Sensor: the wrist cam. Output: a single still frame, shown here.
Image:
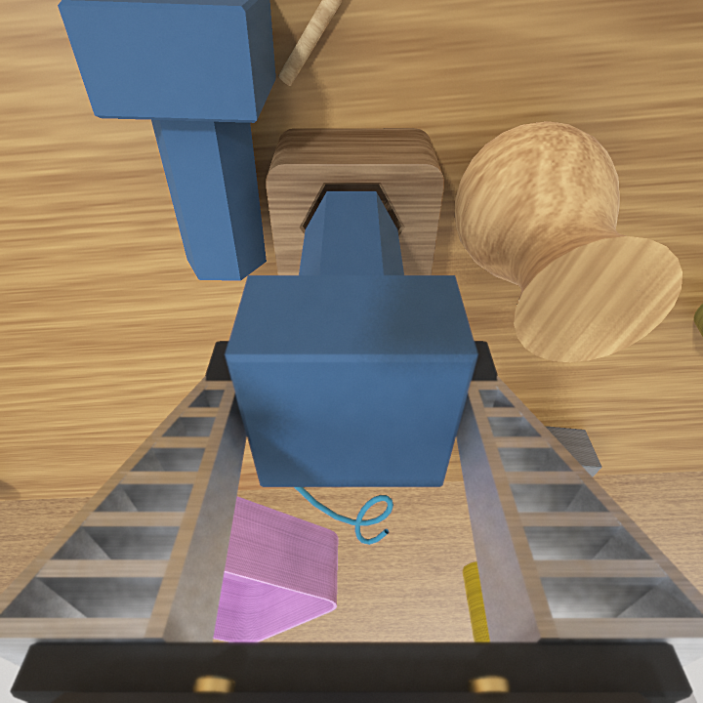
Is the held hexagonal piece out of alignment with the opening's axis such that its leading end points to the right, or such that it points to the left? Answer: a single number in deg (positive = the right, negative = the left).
0
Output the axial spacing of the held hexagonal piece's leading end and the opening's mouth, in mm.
4 mm
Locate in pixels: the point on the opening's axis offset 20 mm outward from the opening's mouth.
[352, 256]
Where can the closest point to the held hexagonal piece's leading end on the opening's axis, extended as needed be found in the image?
[352, 233]
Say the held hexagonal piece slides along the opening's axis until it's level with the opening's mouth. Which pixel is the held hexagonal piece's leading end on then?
[351, 224]
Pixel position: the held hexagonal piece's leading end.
[351, 230]
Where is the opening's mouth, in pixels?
[352, 227]
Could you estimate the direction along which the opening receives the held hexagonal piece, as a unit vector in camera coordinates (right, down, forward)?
[0.00, -0.69, 0.72]
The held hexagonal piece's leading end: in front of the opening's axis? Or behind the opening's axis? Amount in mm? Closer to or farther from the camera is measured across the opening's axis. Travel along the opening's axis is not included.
In front, 1 mm
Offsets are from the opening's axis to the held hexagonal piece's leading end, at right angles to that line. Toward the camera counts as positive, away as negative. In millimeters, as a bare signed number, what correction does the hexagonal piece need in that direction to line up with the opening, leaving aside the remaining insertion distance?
-1
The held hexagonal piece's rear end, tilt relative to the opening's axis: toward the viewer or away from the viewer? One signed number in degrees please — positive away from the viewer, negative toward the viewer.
0
